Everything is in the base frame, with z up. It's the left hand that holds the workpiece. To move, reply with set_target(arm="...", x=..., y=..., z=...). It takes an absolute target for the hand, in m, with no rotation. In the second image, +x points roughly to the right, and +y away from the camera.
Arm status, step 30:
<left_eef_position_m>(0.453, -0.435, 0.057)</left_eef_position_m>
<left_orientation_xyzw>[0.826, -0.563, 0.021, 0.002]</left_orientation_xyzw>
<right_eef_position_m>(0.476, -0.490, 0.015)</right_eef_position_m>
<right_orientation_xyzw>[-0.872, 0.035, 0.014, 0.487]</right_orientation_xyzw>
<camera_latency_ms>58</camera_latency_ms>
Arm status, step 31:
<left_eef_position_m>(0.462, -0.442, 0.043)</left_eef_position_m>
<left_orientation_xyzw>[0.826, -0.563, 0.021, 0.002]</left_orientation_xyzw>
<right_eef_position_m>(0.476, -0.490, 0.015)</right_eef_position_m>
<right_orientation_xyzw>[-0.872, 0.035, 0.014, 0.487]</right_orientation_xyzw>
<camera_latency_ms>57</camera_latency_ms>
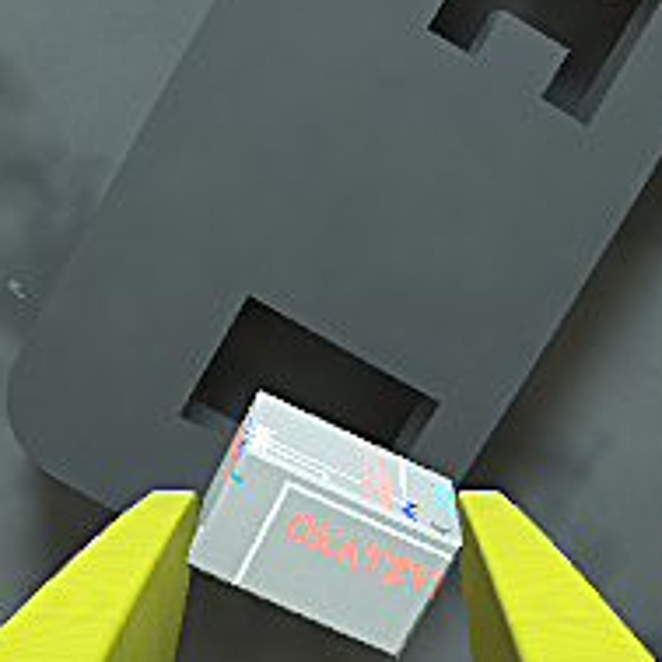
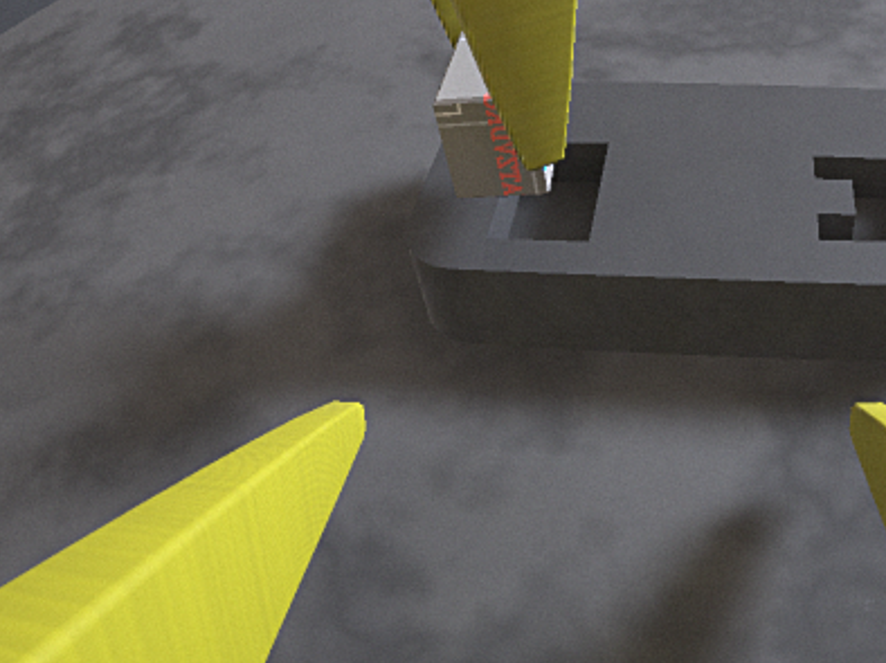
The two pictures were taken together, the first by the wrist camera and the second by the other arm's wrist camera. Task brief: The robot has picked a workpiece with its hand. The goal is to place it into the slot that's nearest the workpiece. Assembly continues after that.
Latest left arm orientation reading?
[0.826, -0.563, 0.021, 0.002]
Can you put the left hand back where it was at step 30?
set_target(arm="left", x=0.453, y=-0.435, z=0.057)
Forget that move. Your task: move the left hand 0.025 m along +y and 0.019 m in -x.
set_target(arm="left", x=0.443, y=-0.417, z=0.043)
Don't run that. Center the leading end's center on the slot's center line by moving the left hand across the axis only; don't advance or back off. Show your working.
Now at (0.462, -0.442, 0.043)
Move by (0.005, 0.004, 0.000)
x: 0.462 + 0.005 = 0.467
y: -0.442 + 0.004 = -0.438
z: 0.043 + 0.000 = 0.043
So: set_target(arm="left", x=0.467, y=-0.438, z=0.043)
